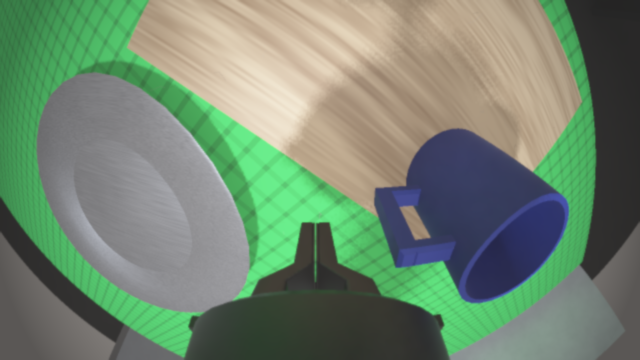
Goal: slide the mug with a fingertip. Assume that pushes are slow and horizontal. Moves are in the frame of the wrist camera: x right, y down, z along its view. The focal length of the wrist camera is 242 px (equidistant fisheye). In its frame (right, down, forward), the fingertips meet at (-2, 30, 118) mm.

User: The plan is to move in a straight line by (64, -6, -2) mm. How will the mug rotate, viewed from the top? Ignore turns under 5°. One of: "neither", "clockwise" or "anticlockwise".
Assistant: neither
